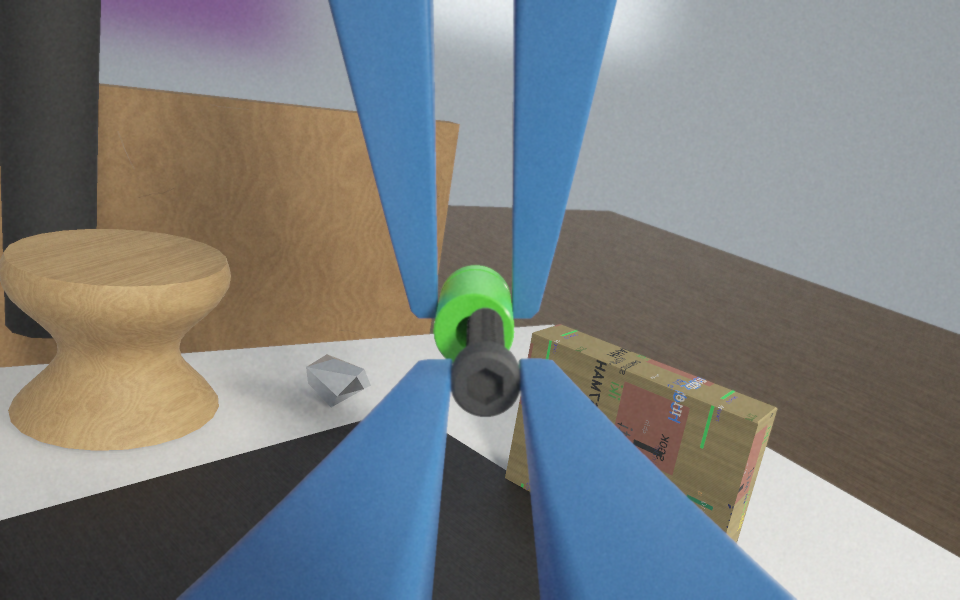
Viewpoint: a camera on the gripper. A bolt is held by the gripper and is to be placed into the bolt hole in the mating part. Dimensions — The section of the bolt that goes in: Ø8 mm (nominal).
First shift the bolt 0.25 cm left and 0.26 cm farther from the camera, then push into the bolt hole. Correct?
Yes. It's already straight, so go ahead.
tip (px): (485, 324)
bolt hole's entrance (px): (473, 332)
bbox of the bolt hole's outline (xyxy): [455, 315, 492, 350]
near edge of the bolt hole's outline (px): (474, 315)
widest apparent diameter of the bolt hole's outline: 37 px
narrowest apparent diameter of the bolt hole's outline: 35 px
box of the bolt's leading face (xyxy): [467, 307, 502, 340]
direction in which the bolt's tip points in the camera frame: [0.01, -0.29, 0.96]
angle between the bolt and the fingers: 0°
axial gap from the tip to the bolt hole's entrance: 0.15 cm
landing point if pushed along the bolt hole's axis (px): (485, 321)
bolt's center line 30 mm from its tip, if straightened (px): (485, 377)
